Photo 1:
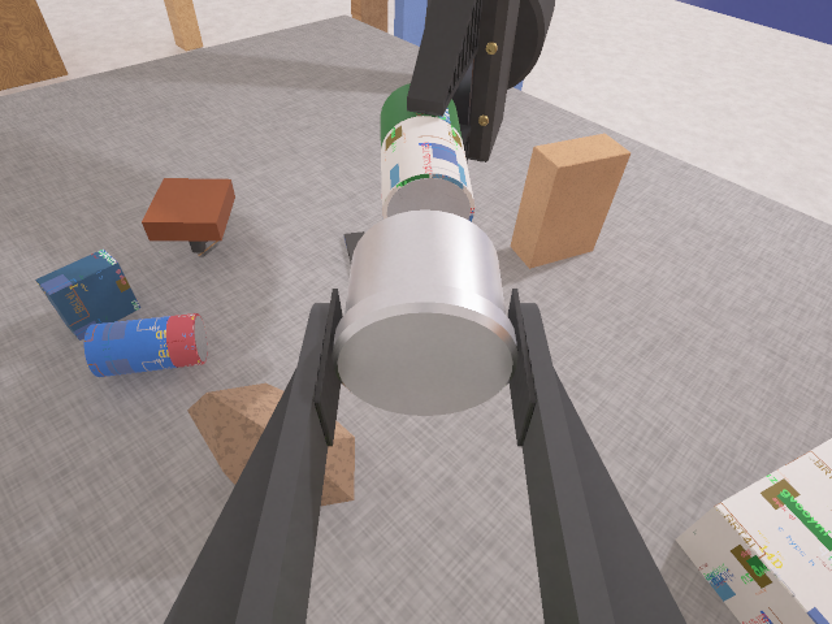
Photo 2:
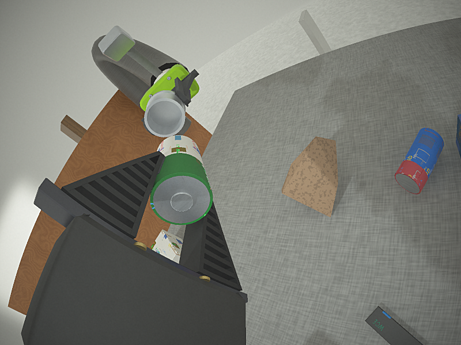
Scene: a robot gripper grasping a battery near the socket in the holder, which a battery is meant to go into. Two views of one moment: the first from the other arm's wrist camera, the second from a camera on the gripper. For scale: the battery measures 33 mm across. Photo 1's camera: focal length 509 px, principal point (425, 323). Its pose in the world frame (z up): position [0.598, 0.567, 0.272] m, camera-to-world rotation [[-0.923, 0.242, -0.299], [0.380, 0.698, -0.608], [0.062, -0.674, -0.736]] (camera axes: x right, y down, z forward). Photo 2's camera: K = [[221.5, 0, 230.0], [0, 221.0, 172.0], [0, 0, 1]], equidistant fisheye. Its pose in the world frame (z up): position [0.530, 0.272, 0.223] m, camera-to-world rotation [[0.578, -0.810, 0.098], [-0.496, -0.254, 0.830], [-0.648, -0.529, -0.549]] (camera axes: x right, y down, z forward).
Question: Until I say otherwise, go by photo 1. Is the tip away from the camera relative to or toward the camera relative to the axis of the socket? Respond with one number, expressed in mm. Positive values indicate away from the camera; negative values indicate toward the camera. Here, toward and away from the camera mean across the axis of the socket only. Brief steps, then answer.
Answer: Photo 1: tip at (428, 213), socket at (425, 270)
Photo 2: tip at (178, 155), socket at (164, 118)
Let g be the gap along the axis, d the offset away from photo 1's camera, and s the offset to the right in photo 1
s ≈ 1.2 mm
In photo 1 it looks 20.0 mm out along the axis: 0.68 g - 0.73 d = 20.0
In photo 2 it looks 26.6 mm out along the axis: 0.31 g + 0.57 d + 0.76 s = 26.6
Solving: g = 49.1 mm, d = 18.4 mm
Answer: 18.4

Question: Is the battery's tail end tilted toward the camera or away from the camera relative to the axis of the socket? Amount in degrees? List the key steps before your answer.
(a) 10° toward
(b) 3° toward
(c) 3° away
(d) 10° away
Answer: Tip at (428, 213)
50 mm back along its center line: (420, 134)
If it were straight, that would be at (428, 140)
The difference has a component of 6.3 px toward the camera
At about 2.23 px/mm, that's 6.3 / 2.23 = 2.8 mm
Its tail end leans asin(2.8 / 50) = 3° that way, so its tip points away from the camera
Answer: b

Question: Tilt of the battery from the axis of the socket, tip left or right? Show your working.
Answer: Tip at (428, 213)
50 mm back along its center line: (420, 134)
If it were straight, that would be at (428, 140)
The difference has a component of 7.9 px left
At about 2.4 px/mm, that's 7.9 / 2.4 = 3.3 mm
Its tail end leans asin(3.3 / 50) = 4° that way, so its tip points right
Answer: right

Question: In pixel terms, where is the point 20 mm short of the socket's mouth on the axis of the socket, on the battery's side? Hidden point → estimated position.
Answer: (425, 222)

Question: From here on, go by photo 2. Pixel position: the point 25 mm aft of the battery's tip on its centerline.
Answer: (179, 170)

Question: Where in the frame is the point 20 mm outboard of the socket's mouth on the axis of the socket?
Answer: (163, 125)

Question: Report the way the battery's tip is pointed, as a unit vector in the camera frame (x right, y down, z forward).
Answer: [-0.24, -0.45, 0.86]

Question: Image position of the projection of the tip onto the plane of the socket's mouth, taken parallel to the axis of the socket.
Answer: (177, 132)

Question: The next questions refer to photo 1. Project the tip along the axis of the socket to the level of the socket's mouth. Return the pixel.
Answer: (429, 316)

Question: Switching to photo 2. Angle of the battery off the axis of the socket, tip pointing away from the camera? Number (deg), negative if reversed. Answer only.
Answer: 5

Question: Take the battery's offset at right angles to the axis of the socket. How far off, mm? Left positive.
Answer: -12.8 mm

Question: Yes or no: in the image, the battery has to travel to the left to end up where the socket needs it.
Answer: Yes
